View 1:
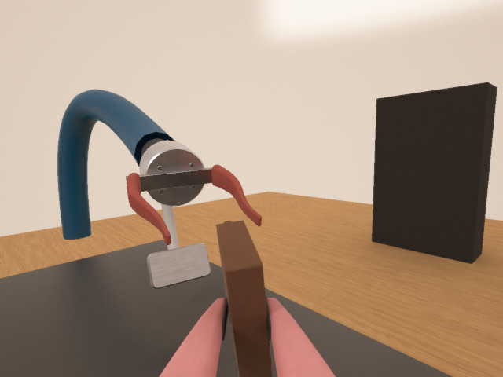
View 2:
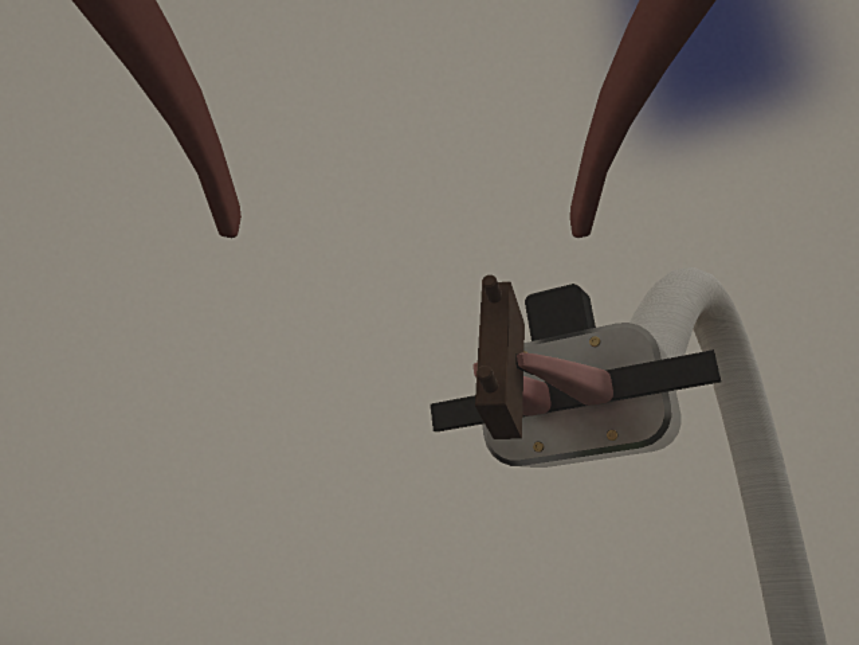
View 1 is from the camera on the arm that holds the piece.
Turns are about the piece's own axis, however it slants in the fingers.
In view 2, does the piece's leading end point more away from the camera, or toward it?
toward

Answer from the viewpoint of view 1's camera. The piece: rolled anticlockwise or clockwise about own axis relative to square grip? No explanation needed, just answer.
anticlockwise

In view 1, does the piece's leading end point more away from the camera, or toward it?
away

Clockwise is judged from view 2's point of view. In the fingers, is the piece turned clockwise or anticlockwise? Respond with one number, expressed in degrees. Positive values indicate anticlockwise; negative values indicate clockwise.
-5

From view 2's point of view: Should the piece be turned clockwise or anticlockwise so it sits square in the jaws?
anticlockwise

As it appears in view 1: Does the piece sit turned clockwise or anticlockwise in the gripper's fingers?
anticlockwise
